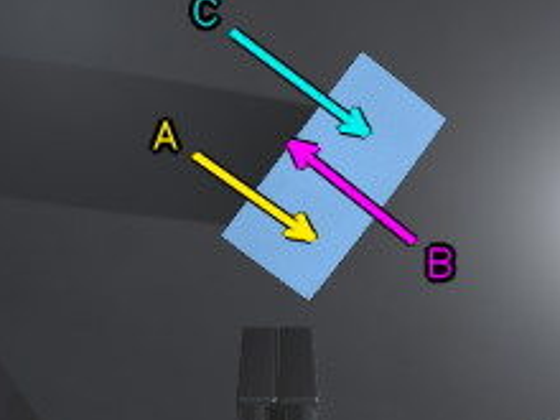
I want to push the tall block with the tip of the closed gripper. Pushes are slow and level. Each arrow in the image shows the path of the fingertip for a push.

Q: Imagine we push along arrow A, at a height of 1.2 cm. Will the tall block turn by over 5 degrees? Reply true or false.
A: true

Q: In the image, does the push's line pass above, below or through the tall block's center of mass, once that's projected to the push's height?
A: Below it

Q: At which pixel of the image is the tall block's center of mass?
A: [316, 171]

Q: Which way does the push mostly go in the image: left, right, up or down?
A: right

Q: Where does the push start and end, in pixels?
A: From [196, 156] to [310, 236]
